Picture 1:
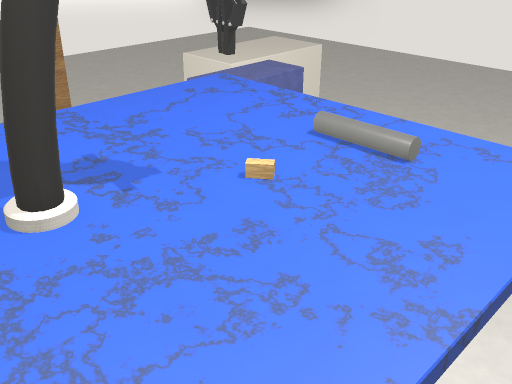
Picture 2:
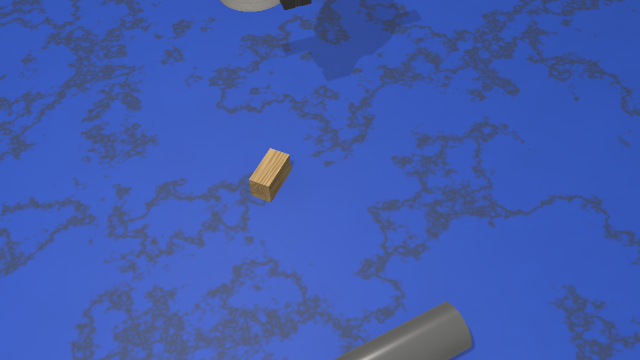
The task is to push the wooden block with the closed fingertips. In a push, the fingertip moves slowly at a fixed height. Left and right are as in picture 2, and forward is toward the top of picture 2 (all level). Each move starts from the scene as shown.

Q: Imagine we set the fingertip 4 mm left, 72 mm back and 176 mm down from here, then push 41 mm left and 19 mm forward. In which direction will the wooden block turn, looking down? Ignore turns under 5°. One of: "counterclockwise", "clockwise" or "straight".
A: clockwise

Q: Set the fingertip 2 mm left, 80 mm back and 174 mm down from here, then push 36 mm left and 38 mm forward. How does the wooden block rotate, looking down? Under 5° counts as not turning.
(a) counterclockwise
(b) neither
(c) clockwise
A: c

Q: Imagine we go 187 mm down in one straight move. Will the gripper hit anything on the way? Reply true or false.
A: true
